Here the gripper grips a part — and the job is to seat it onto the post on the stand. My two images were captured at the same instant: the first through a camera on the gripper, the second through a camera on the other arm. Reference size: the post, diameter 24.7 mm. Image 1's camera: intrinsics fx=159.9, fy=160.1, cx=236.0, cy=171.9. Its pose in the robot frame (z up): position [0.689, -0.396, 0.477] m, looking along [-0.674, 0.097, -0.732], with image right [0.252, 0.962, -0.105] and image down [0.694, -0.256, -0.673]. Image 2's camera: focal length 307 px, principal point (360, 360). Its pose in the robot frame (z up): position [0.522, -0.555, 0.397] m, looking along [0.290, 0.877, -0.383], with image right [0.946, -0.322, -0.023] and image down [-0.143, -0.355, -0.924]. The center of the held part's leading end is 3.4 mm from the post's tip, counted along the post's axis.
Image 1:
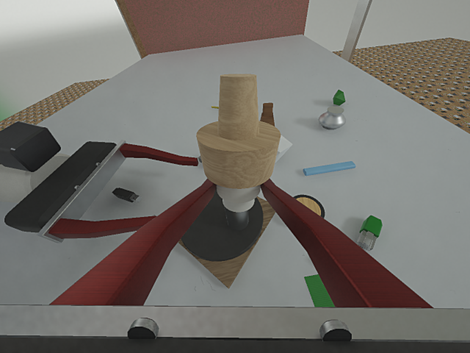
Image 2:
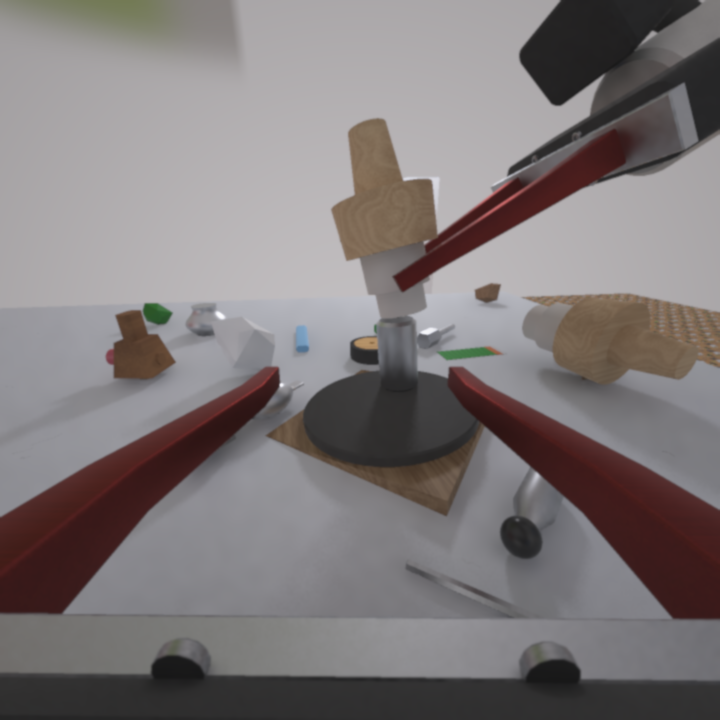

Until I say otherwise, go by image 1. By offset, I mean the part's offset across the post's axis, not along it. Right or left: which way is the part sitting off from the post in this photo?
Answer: right
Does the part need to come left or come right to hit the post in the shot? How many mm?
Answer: Left, 3 mm
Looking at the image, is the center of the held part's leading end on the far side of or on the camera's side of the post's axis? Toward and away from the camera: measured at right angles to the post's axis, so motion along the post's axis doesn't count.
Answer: Camera's side
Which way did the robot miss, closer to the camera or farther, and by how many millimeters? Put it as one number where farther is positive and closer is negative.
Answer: -6 mm
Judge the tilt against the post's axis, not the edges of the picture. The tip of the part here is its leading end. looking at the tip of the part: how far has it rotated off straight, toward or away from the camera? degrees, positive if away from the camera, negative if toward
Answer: -8°
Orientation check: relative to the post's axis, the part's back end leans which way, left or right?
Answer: Right
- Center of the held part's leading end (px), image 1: (238, 200)
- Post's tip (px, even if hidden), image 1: (235, 197)
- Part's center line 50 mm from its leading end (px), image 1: (238, 151)
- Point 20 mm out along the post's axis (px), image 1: (233, 183)
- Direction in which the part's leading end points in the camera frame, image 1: [0.01, 0.81, 0.58]
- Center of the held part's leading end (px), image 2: (403, 311)
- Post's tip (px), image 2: (395, 319)
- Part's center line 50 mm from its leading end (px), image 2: (386, 226)
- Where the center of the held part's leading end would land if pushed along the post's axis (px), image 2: (403, 317)
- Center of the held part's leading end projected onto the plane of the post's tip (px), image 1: (238, 202)
